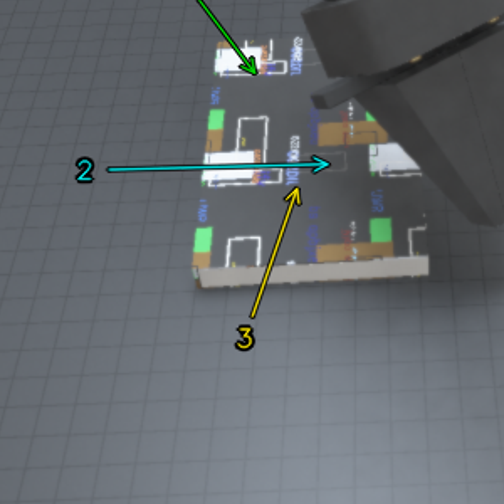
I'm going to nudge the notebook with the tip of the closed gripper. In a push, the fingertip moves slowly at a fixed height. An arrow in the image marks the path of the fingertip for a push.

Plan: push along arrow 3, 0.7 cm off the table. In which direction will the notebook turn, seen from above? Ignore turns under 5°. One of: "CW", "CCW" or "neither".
neither
